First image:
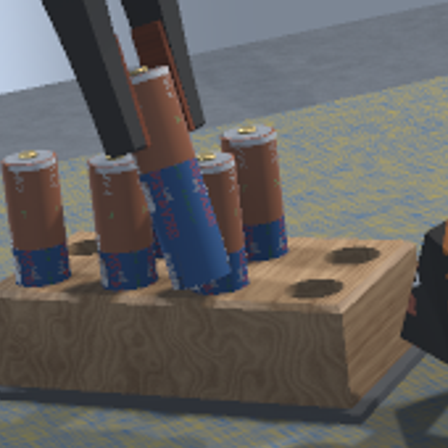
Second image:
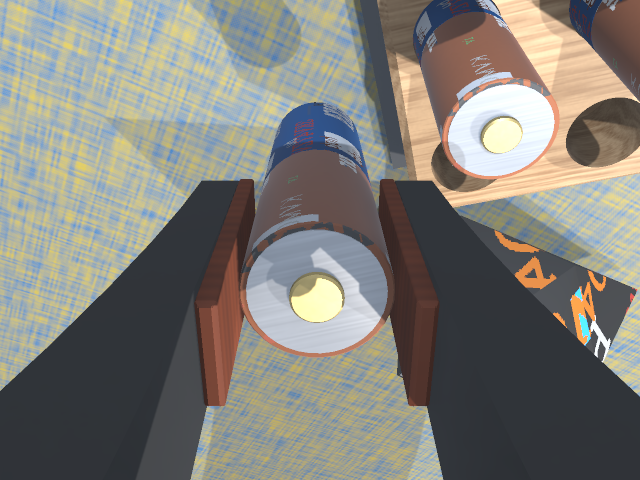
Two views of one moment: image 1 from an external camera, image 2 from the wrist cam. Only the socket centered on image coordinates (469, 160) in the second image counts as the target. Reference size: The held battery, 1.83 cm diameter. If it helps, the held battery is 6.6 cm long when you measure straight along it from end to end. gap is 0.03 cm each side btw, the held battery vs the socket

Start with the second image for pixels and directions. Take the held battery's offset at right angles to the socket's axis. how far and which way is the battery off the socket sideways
33.8 mm left

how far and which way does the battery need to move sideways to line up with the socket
33.8 mm right

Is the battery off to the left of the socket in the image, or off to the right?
It's off to the left.

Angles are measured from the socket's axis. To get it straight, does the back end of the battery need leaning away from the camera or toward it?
Away from the camera

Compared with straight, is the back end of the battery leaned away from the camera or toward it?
Toward the camera

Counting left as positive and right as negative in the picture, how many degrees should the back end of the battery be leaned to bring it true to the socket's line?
4°

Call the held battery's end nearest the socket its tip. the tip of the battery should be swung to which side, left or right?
right

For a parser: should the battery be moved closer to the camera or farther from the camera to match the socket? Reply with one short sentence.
It should be moved farther from the camera.

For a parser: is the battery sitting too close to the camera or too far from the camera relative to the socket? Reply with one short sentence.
It is too close to the camera.

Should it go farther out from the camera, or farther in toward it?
Farther out from the camera, 20.3 mm.
